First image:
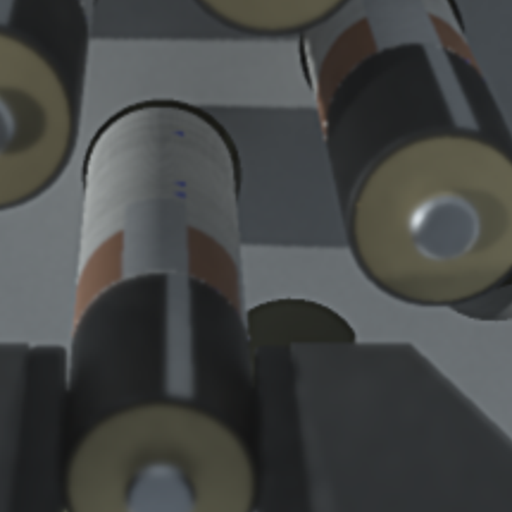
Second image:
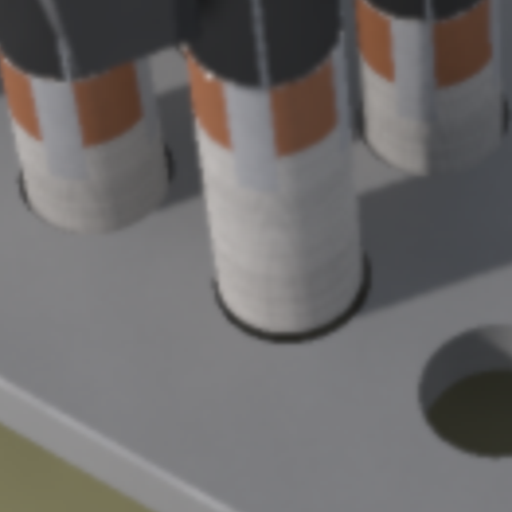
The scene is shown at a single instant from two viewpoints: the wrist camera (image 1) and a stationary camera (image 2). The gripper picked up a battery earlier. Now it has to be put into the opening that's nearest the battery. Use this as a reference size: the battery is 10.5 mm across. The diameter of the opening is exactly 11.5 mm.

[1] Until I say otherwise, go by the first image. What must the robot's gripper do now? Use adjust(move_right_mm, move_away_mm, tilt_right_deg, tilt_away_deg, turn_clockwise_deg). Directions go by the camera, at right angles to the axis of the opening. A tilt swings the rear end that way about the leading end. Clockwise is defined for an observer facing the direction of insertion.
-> adjust(0.1, 0.1, 0, -1, 0)
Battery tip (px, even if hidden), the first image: (160, 175)
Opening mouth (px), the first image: (162, 176)
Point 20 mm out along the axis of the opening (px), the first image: (162, 290)
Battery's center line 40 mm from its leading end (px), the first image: (160, 449)
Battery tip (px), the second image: (290, 276)
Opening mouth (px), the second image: (292, 279)
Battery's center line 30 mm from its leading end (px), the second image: (261, 13)
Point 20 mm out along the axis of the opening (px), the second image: (272, 108)
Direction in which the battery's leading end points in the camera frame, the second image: [-0.03, 0.63, 0.78]
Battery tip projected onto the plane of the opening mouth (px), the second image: (290, 278)
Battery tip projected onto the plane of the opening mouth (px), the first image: (160, 174)
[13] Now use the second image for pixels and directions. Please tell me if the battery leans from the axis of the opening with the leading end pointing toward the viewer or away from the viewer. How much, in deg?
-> Away, 1 deg
